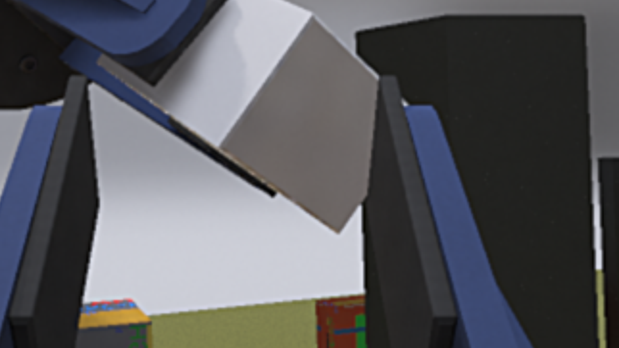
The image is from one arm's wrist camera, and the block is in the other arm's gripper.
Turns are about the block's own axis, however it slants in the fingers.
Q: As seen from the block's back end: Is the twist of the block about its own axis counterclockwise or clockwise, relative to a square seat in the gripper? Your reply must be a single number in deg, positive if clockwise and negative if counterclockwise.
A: 5
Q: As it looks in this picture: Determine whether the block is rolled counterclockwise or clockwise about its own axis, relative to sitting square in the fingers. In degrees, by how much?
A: Counterclockwise, 5 degrees
